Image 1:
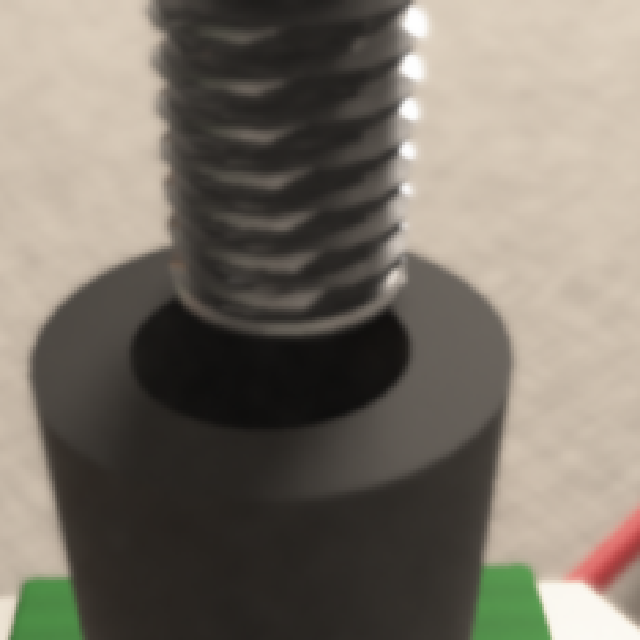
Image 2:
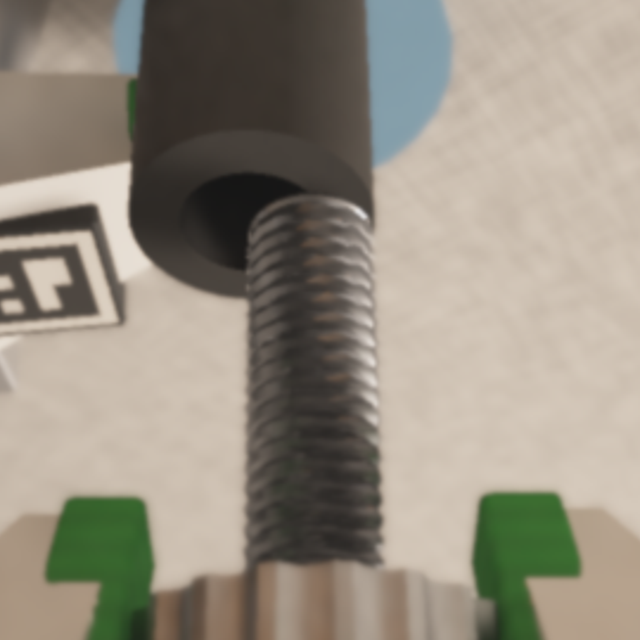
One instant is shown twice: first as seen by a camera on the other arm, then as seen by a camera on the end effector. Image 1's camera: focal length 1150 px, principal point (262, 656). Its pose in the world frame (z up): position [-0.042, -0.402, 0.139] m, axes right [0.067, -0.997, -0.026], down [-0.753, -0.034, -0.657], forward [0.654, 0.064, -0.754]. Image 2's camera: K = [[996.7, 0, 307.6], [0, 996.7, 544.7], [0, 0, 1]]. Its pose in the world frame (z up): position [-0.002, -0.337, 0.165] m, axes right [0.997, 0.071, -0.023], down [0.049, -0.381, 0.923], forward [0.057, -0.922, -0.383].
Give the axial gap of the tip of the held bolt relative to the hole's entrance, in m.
0.0001 m
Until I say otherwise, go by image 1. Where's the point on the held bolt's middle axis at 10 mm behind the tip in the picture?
(284, 28)
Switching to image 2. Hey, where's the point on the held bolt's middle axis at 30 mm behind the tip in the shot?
(314, 595)
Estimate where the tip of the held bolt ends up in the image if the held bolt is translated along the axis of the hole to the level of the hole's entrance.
(310, 231)
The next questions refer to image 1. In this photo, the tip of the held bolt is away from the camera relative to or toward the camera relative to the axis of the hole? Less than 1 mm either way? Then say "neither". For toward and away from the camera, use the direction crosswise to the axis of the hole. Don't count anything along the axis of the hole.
Away
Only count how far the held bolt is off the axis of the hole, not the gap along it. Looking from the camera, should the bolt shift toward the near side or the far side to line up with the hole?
Near side
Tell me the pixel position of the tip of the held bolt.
(288, 283)
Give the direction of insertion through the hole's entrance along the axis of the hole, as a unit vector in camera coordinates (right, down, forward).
[0.03, 0.68, 0.73]
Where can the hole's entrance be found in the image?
(269, 346)
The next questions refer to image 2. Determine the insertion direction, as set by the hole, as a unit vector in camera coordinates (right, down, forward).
[-0.01, -0.92, 0.39]
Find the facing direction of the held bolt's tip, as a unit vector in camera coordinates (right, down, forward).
[-0.01, -0.92, 0.39]
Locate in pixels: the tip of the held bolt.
(310, 233)
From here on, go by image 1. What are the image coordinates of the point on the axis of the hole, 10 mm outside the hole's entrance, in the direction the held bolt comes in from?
(262, 83)
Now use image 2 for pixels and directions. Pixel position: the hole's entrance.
(252, 225)
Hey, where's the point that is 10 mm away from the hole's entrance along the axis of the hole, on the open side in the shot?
(250, 333)
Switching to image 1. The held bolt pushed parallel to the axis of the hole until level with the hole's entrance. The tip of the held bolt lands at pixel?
(288, 286)
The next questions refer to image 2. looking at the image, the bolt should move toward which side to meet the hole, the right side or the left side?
the left side
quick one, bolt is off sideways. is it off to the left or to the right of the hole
to the right
